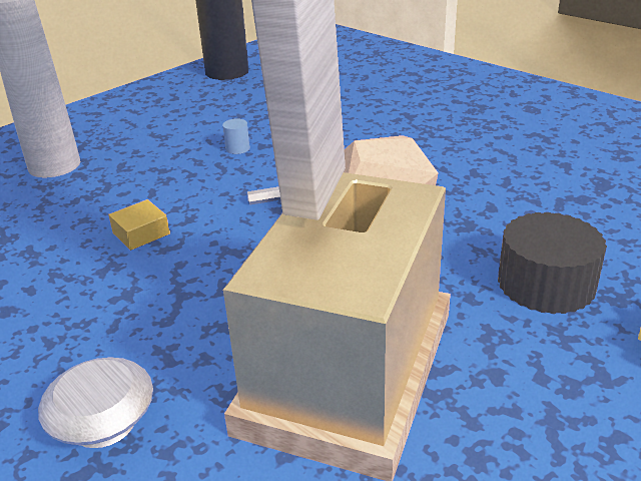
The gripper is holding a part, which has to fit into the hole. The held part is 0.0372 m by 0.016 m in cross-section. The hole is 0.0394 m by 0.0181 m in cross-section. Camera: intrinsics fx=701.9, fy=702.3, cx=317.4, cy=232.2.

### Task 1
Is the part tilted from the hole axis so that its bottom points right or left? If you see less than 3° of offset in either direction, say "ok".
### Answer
ok
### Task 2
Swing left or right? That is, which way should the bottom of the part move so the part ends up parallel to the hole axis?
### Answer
Left
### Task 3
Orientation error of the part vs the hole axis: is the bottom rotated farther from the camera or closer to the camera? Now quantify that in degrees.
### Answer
8° farther
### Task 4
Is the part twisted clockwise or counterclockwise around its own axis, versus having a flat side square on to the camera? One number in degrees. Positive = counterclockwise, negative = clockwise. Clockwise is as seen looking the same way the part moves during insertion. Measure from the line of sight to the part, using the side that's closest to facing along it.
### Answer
-23
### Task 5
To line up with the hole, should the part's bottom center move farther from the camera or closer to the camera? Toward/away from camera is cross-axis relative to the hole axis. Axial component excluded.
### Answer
Farther
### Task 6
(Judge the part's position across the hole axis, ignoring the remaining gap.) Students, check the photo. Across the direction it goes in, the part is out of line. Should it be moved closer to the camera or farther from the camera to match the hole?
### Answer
Farther
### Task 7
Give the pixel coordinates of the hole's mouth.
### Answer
[358, 204]
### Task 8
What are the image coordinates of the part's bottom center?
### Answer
[315, 192]
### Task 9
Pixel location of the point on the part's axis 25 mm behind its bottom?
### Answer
[310, 143]
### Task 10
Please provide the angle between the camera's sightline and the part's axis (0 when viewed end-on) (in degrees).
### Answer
52
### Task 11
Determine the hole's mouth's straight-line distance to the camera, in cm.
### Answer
30.6 cm
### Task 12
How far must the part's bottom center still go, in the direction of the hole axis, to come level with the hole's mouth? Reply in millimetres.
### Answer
8.7 mm
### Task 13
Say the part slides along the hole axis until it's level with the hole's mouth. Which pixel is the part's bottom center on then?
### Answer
[316, 209]
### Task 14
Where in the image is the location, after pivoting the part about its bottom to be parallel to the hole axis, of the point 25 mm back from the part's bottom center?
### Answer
[312, 138]
